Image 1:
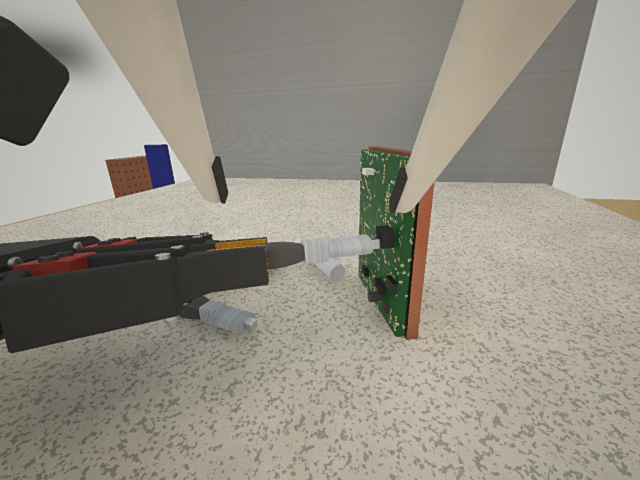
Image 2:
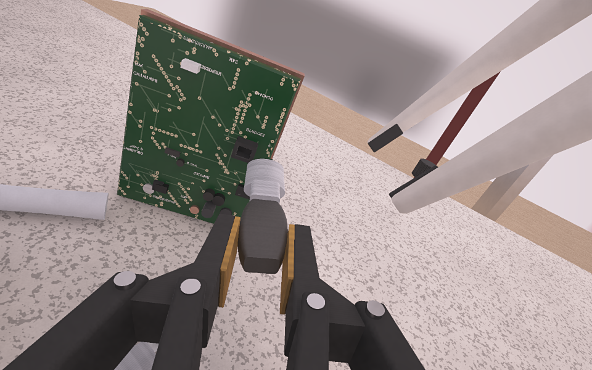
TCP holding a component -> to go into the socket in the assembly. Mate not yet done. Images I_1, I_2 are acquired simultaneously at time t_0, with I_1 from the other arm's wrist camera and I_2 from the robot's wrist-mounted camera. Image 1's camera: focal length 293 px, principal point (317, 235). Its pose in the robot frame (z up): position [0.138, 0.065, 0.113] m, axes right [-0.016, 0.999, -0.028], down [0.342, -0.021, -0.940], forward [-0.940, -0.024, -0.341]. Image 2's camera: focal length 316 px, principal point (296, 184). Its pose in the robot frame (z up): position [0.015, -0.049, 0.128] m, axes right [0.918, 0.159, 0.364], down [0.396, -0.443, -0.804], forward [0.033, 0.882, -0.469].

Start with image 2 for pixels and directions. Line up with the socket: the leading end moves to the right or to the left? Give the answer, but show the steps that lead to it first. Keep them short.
Leading end at (265, 162), socket at (243, 152)
Gap along the axis ≈ 5.2 mm
Pushed straight in, it lands at (266, 157)
Its miss has a component of 23.3 px to the right
Scale that way ≈ 2.01 px/mm
Offset = 23.3 / 2.01 = 11.6 mm
Answer: left

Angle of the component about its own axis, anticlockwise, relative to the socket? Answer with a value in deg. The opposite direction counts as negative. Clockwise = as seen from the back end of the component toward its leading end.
12

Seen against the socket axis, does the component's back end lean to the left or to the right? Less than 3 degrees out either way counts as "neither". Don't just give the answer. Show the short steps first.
Leading end at (265, 162)
50 mm back along its center line: (263, 227)
If it were straight, that would be at (253, 224)
The difference has a component of 9.7 px to the right
At about 2.82 px/mm, that's 9.7 / 2.82 = 3.4 mm
Its back end leans asin(3.4 / 50) = 4° that way, so its leading end points to the left
Answer: right

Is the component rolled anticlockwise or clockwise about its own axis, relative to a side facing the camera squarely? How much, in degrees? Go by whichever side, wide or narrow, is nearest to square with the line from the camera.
clockwise, 5 degrees
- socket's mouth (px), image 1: (379, 237)
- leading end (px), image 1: (377, 242)
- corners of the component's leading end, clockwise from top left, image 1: (374, 237), (379, 239), (379, 248), (374, 246)
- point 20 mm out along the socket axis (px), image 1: (342, 240)
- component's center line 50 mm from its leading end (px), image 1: (276, 254)
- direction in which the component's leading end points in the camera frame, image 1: [0.97, -0.10, 0.20]
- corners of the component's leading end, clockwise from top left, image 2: (260, 157), (272, 158), (271, 167), (259, 165)
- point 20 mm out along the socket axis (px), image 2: (237, 171)
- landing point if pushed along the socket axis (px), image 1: (387, 242)

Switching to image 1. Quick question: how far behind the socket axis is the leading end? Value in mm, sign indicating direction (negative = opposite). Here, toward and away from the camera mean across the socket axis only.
-11.3

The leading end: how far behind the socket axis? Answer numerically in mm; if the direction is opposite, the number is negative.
-11.3

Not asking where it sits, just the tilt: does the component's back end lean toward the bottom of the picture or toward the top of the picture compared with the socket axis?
down
